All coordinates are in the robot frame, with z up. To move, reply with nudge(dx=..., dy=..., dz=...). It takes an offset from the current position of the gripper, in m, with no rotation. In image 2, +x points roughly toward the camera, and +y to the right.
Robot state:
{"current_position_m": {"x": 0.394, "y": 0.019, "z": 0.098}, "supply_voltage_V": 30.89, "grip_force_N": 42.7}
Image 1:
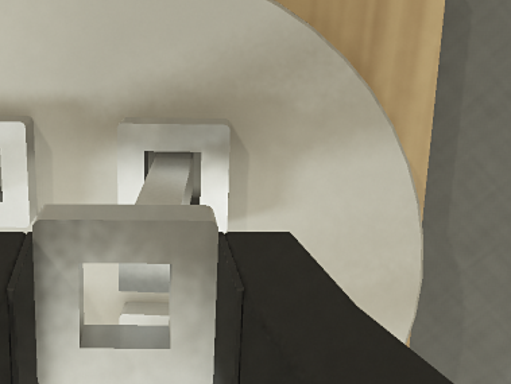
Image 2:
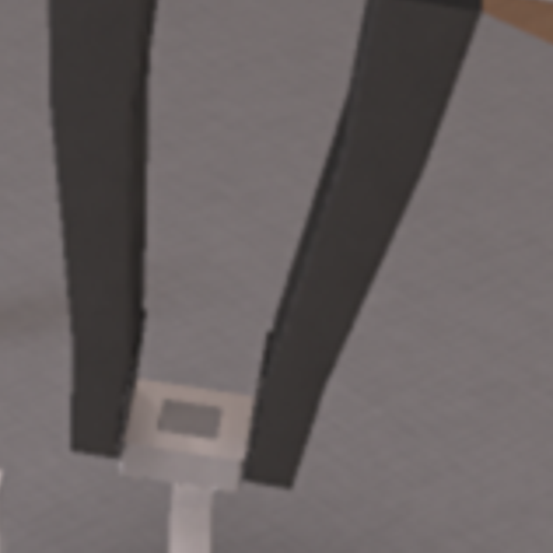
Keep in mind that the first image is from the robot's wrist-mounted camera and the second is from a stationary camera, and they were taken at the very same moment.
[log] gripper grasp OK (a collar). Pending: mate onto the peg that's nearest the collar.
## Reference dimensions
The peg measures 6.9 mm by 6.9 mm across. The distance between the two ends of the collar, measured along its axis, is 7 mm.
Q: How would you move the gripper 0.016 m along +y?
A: nudge(dx=0.000, dy=0.016, dz=0.000)
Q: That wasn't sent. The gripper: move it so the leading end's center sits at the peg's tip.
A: nudge(dx=0.001, dy=0.001, dz=-0.008)
